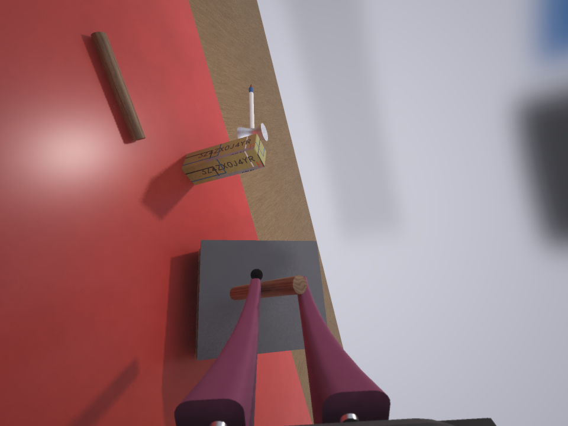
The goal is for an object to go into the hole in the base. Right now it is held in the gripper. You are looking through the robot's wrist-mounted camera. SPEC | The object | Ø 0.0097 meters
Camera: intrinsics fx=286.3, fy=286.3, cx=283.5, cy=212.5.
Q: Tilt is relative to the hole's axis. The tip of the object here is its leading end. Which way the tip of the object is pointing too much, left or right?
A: It points too much to the left.
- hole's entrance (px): (256, 274)
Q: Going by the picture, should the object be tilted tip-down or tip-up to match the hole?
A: tip-down
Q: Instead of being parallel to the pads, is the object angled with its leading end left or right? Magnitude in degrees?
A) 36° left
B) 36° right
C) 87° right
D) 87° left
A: A
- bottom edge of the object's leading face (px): (235, 300)
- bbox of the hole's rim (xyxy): [250, 268, 262, 281]
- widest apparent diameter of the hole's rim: 13 px
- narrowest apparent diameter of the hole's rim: 12 px
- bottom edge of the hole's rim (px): (256, 281)
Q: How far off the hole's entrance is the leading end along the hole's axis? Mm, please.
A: Can't tell exactly at this size: probably 18 to 43 mm. A closer look would help.
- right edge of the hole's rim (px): (262, 275)
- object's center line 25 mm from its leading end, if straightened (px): (241, 288)
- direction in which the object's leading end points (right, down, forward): [-0.60, 0.28, 0.75]
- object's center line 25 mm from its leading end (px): (254, 290)
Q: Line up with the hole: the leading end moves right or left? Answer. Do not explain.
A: right
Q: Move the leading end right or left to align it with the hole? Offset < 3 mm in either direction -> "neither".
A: right
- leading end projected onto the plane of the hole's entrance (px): (231, 297)
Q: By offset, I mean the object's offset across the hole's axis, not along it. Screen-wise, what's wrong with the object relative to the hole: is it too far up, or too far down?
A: It's too far down on the screen.
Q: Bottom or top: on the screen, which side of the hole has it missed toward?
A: bottom
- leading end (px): (235, 293)
